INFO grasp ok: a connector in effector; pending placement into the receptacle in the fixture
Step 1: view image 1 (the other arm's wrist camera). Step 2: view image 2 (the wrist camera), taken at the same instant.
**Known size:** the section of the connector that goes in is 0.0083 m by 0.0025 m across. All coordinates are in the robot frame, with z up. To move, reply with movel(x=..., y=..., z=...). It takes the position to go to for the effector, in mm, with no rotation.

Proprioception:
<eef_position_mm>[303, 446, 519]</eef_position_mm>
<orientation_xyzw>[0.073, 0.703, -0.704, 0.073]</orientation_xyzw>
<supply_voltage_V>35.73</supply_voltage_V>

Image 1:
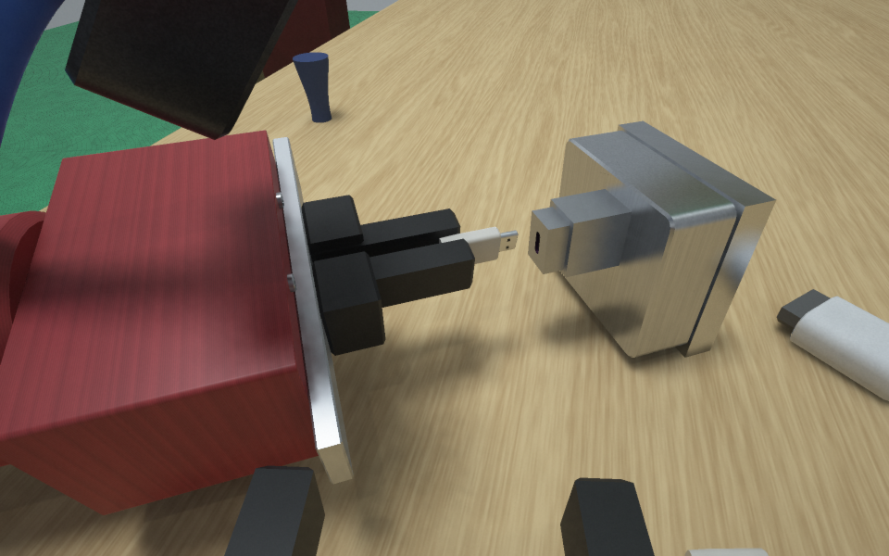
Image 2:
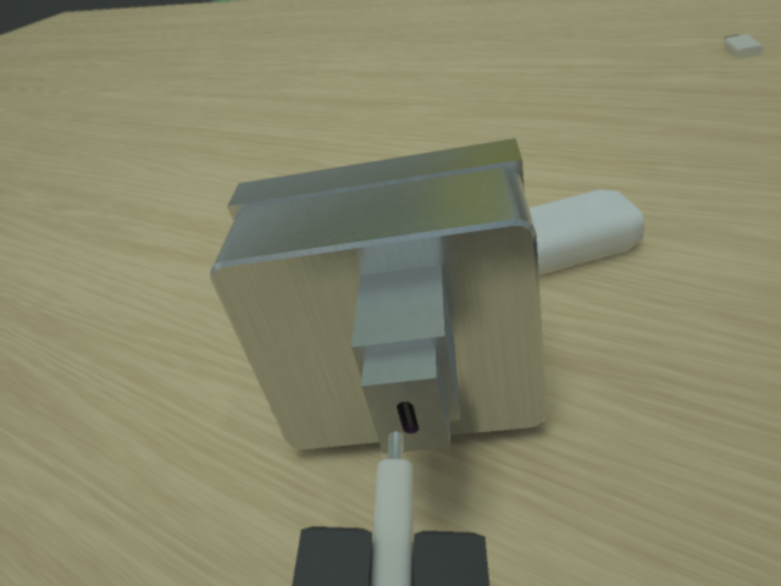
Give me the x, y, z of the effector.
[303, 446, 519]
